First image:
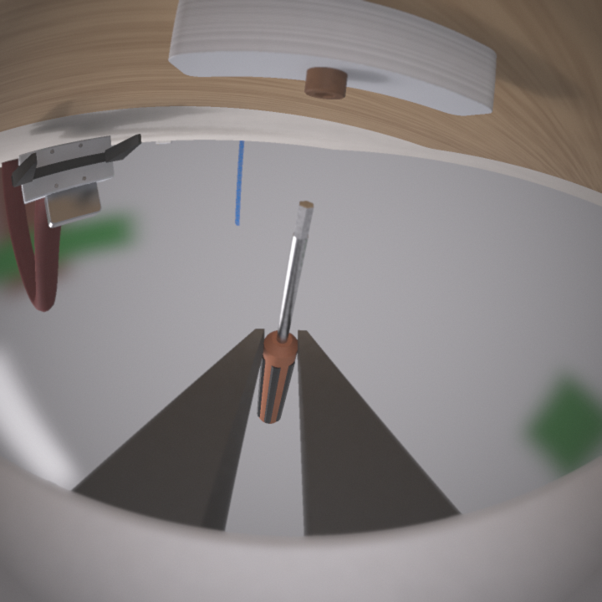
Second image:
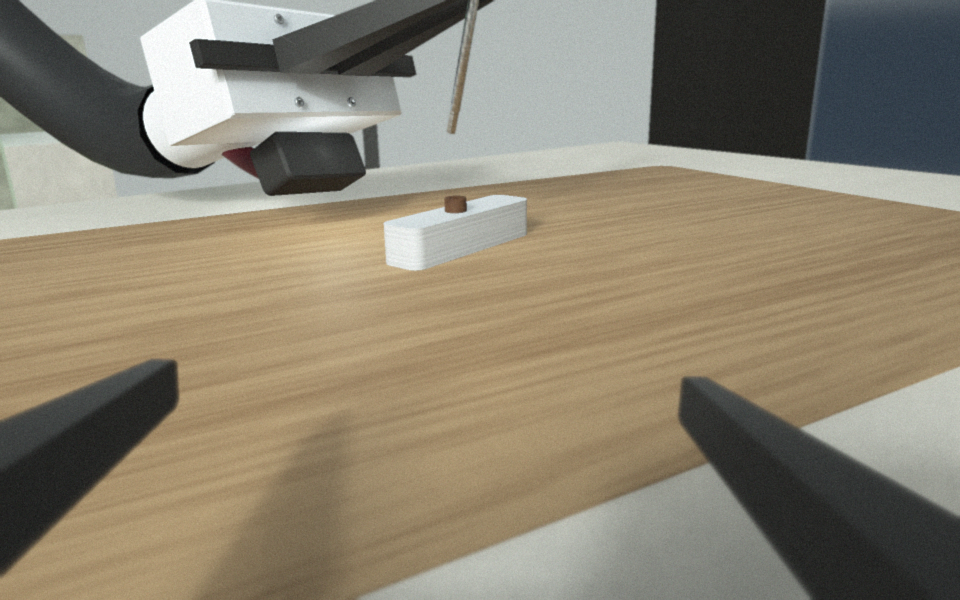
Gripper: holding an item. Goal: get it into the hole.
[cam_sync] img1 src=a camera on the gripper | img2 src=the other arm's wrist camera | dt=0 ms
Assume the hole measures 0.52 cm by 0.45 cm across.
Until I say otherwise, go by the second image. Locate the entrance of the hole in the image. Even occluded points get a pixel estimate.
(455, 197)
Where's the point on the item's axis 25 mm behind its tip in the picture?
(460, 76)
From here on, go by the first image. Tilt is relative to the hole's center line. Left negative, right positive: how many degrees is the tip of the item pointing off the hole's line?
4.0°
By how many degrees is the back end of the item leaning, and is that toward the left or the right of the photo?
4.0°, toward the left.
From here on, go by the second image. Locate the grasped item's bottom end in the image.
(451, 132)
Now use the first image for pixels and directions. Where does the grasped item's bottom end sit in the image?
(306, 203)
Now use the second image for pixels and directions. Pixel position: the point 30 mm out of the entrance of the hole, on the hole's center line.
(453, 130)
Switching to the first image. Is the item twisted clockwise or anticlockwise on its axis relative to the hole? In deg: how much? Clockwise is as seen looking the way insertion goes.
Hard to tell from this view: probably between 4.0° clockwise and 24.0° anticlockwise. I'd look again from closer, or from another side.
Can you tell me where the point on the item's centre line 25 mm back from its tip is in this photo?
(293, 275)
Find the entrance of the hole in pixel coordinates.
(324, 95)
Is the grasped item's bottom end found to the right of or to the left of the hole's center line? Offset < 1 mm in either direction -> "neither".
left
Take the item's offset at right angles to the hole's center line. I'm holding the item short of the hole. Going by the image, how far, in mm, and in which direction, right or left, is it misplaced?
1.4 mm, left
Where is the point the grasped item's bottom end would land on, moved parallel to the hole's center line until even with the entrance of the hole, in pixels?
(319, 94)
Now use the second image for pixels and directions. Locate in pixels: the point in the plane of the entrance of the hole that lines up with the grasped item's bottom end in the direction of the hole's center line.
(453, 197)
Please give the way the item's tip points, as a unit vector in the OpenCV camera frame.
[-0.19, 0.84, 0.51]
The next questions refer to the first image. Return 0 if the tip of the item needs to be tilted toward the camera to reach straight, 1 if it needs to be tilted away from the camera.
1
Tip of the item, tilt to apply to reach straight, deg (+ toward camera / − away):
-16.6°
